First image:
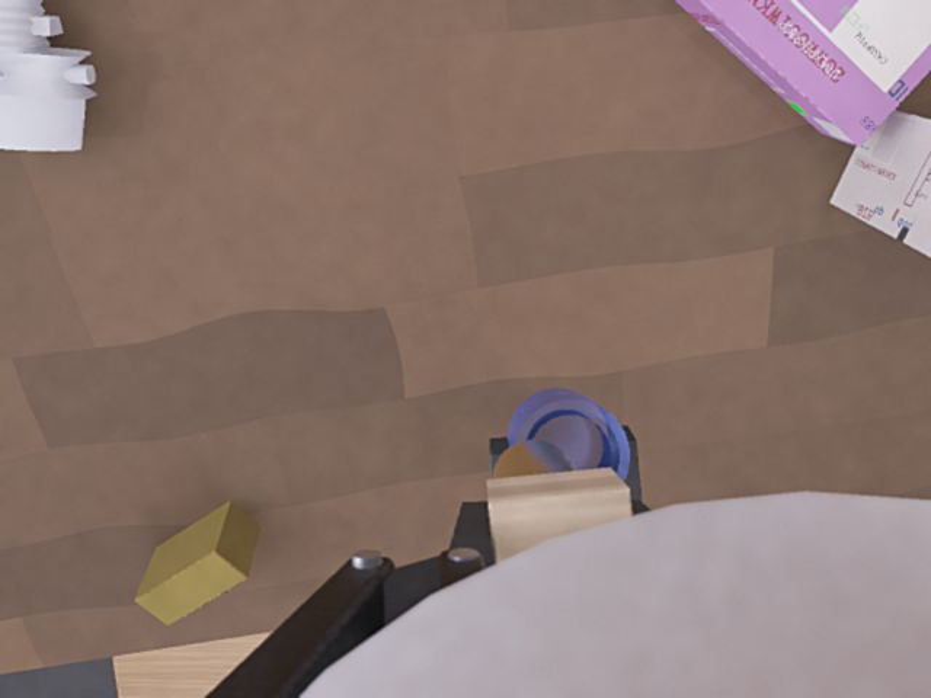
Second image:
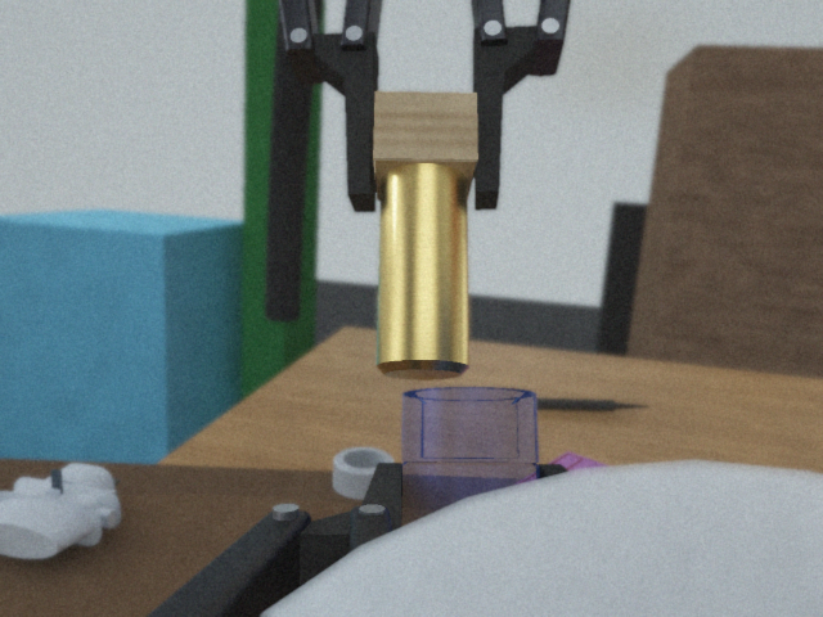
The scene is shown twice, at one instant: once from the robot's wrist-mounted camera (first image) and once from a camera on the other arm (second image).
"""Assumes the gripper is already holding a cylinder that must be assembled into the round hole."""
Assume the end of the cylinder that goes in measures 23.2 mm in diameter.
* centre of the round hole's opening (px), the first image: (571, 457)
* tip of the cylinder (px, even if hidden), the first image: (533, 479)
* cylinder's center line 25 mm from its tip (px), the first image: (541, 502)
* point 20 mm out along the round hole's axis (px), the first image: (581, 472)
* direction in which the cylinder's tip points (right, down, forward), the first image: [0.01, -0.04, 1.00]
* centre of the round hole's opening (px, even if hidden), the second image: (468, 394)
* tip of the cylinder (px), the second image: (422, 375)
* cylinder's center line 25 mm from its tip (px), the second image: (423, 278)
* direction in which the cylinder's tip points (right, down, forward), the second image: [-0.01, 0.97, -0.24]
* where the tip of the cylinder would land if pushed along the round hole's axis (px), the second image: (422, 392)
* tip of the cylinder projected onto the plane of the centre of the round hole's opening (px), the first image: (531, 476)

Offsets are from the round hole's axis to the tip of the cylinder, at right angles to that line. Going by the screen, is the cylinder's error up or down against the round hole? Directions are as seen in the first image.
The error is down on the screen.

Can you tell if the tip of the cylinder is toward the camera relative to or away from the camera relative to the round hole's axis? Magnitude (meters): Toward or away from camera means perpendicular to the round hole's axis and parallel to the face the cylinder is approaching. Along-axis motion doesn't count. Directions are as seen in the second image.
toward, 0.005 m

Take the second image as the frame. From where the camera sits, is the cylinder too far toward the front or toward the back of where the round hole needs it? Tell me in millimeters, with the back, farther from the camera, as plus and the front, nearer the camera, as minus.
-5 mm
